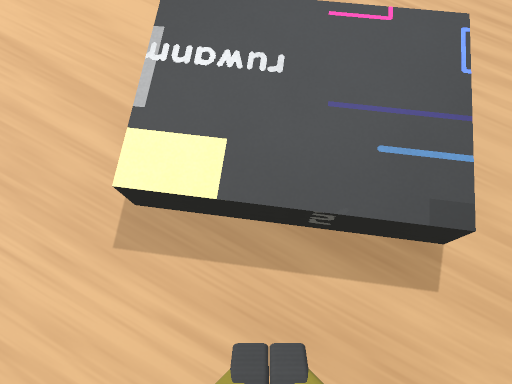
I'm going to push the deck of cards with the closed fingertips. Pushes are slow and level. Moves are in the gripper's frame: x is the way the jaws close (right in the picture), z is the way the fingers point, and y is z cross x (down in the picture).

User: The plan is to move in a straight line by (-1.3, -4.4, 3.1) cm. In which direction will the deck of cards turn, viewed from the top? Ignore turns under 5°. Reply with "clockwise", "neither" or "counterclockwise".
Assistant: clockwise
